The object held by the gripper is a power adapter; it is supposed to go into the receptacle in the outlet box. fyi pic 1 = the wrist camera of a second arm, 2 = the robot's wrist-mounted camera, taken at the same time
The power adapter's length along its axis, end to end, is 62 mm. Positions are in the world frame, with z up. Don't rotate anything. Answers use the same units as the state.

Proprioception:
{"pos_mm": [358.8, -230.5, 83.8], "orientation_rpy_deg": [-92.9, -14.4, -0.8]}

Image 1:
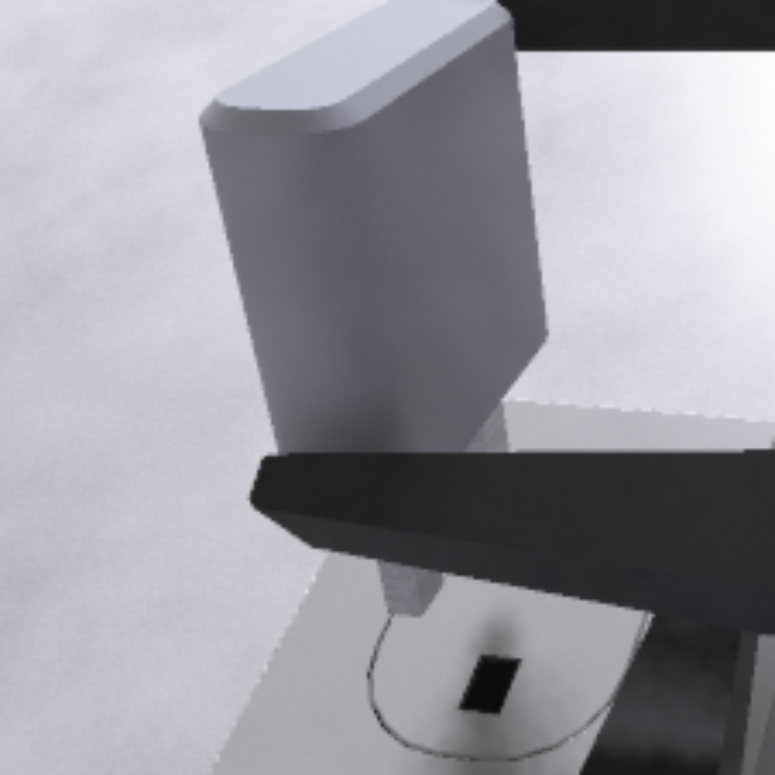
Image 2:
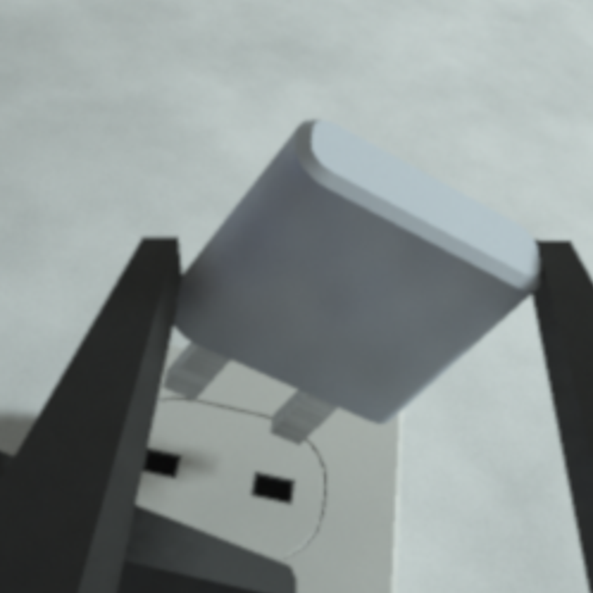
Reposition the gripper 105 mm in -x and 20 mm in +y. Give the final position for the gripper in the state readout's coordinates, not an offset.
[253.8, -210.5, 83.8]

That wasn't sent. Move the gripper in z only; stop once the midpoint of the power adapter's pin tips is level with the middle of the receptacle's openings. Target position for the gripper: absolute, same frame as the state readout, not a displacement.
[358.8, -230.5, 70.2]

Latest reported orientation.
[-92.9, -14.4, -0.8]
